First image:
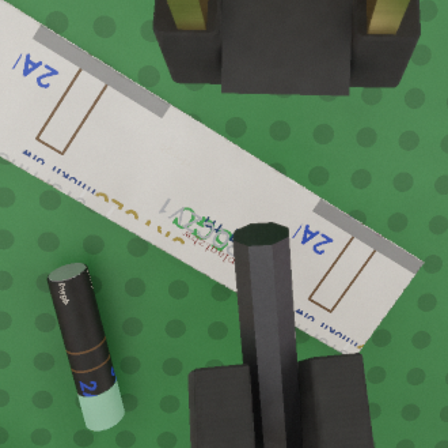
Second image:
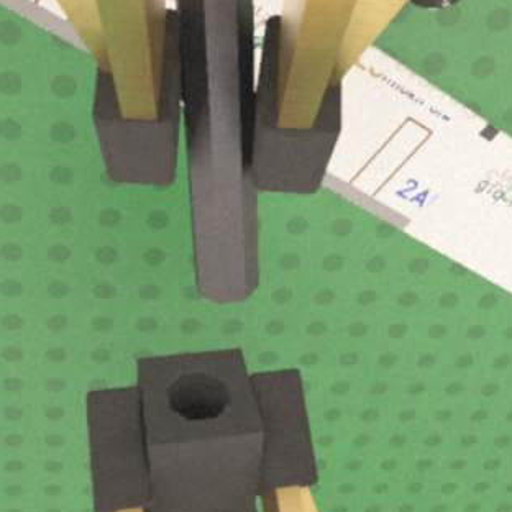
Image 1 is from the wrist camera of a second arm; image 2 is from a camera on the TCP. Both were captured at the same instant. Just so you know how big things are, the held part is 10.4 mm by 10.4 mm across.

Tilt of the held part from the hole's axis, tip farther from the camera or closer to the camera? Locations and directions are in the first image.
Closer
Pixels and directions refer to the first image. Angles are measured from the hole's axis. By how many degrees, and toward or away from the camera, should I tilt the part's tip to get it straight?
3 degrees, away from the camera.
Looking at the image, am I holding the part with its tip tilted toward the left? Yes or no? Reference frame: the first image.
Yes
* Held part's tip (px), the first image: (261, 233)
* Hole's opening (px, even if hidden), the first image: (285, 84)
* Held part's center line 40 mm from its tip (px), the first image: (275, 421)
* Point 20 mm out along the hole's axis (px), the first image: (283, 191)
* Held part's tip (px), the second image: (227, 282)
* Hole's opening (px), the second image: (198, 393)
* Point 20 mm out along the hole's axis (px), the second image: (202, 319)
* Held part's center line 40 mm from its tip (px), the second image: (217, 75)
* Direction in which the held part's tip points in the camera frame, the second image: [0.04, 0.82, 0.57]
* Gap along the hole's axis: 28.3 mm
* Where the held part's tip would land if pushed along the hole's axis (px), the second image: (218, 391)
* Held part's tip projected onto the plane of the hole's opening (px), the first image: (263, 83)
